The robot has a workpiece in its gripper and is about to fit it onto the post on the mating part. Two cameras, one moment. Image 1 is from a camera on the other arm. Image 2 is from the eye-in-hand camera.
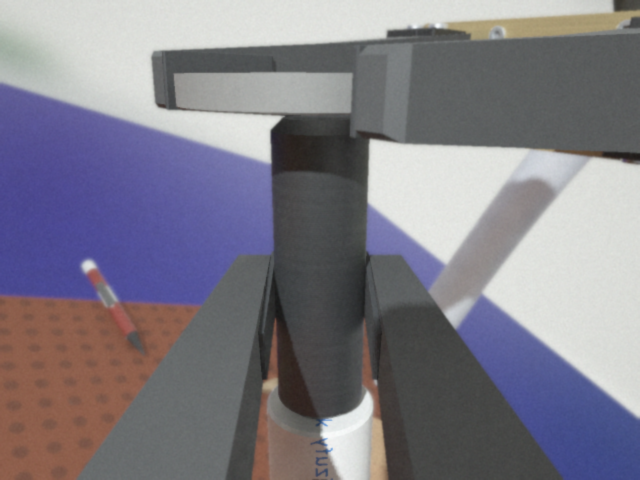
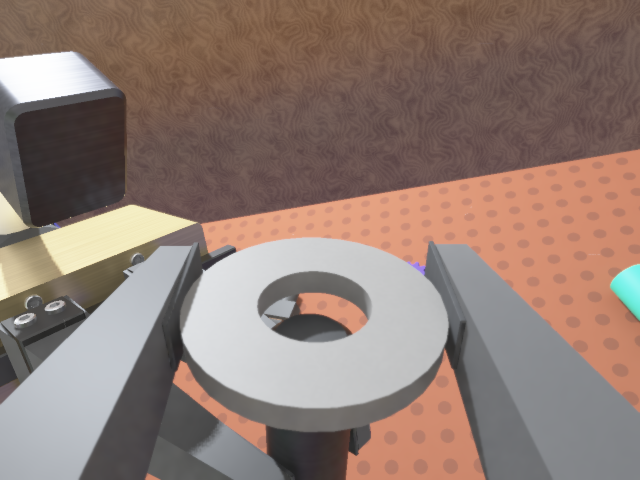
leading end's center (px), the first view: [314, 106]
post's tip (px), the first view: [319, 117]
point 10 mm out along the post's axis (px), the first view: [319, 51]
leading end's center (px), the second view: [314, 326]
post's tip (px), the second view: [310, 336]
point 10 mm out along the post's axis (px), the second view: [311, 288]
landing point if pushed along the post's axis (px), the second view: [314, 334]
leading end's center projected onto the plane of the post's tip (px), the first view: [314, 117]
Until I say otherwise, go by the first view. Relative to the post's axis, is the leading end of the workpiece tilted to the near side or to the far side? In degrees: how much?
0°
